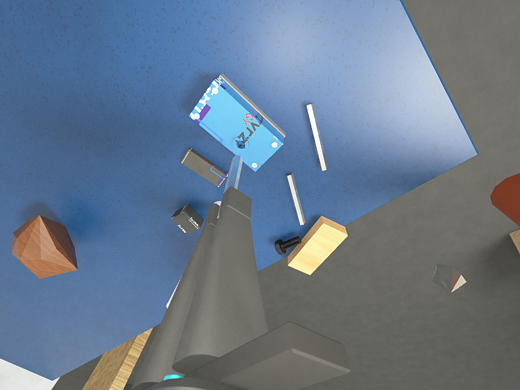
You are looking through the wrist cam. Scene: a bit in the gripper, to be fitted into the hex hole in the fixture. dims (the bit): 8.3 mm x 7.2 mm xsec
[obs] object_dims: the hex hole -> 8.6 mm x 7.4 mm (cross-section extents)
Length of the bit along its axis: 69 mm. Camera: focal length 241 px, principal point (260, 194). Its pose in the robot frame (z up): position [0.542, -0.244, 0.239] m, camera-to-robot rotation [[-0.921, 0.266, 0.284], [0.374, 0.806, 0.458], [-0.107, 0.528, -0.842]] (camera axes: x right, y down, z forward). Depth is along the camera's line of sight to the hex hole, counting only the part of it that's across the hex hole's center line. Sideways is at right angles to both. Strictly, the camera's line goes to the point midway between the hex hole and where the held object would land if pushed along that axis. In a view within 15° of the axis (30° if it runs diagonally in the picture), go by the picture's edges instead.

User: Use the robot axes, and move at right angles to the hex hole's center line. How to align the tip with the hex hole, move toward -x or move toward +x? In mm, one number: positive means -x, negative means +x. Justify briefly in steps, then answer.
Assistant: Move to the right ≈ -3.0 mm, along [-0.67, 0.75, 0.00]
Move further from the camera ≈ 0.1 mm, along [0.75, 0.67, 0.00]
x: -3.0 × -0.67 + 0.1 × 0.75 = 2.1 mm
=> -2.1
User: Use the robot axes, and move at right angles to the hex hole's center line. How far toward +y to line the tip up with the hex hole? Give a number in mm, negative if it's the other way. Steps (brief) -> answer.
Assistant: Move to the right ≈ -3.0 mm, along [-0.67, 0.75, 0.00]
Move further from the camera ≈ 0.1 mm, along [0.75, 0.67, 0.00]
y: -3.0 × 0.75 + 0.1 × 0.67 = -2.2 mm
=> -2.2
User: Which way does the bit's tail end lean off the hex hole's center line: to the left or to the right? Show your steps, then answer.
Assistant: Tip at (237, 159)
30 mm back along its center line: (232, 180)
If it were straight, that would be at (229, 176)
The difference has a component of 4.5 px to the right
At about 1.44 px/mm, that's 4.5 / 1.44 = 3.1 mm
Its tail end leans asin(3.1 / 30) = 6° that way, so its tip points to the left
=> Right
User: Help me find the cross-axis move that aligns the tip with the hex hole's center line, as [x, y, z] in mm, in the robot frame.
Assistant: [2.1, -2.2, 0.0]
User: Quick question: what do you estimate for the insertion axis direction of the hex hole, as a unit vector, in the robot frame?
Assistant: [0.00, 0.00, -1.00]
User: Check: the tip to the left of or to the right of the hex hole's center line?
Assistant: Right
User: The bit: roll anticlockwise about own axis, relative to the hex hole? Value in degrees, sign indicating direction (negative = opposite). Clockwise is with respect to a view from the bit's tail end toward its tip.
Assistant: 1
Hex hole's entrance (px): (240, 144)
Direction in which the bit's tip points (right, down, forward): [0.04, -0.62, 0.78]
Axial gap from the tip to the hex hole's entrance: 29.1 mm
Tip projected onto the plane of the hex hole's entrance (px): (243, 146)
